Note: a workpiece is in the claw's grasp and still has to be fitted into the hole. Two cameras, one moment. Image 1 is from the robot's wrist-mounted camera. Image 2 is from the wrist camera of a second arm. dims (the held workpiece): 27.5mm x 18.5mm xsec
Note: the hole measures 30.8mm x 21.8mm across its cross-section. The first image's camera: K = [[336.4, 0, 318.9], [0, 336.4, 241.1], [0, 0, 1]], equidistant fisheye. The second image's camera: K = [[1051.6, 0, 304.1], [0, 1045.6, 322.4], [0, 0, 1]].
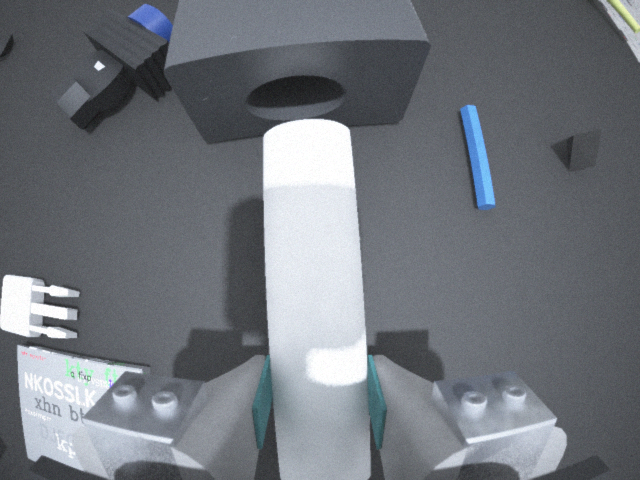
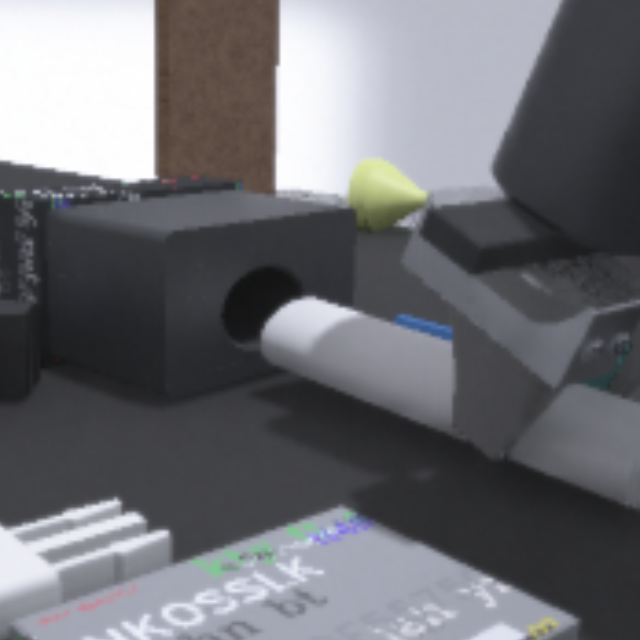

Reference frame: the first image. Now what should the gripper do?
Tilt the workpiece's back end 3.5° to the right and 3.0° toward the viewer, pivoting on its tip. Turn it 4.0° clockwise, as seen from its back end. Move the workpiece 2 mm to the left and 5 mm toward the viewer. Then slide it straight in.
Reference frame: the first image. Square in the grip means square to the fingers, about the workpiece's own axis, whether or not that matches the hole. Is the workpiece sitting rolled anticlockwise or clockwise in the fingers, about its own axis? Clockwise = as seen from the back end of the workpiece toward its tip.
anticlockwise
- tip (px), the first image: [306, 132]
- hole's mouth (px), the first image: [295, 99]
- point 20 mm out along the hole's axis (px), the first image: [301, 153]
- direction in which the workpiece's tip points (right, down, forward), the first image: [-0.06, -0.98, 0.17]
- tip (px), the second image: [295, 331]
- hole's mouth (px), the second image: [264, 307]
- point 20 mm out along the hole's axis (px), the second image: [319, 320]
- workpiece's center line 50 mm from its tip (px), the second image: [439, 383]
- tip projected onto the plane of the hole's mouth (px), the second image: [269, 324]
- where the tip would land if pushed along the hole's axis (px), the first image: [303, 108]
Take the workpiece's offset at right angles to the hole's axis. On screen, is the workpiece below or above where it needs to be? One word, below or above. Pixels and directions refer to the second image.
below
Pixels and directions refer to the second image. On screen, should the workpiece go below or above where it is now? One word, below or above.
above
